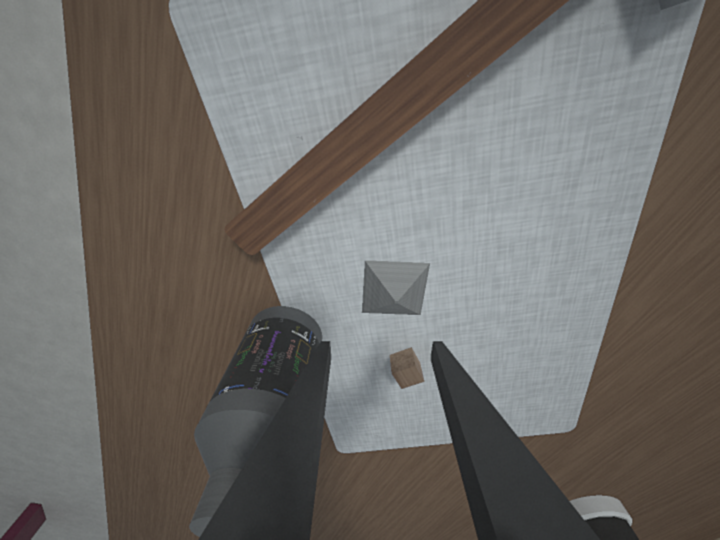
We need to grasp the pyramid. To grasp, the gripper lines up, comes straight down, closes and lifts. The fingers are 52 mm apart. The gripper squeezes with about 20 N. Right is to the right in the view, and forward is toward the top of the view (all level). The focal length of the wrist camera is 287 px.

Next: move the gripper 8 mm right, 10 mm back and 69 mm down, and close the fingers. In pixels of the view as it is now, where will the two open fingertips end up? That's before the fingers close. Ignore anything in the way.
[351, 290] and [421, 291]

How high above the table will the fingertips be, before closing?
10 mm

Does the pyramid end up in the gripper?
No
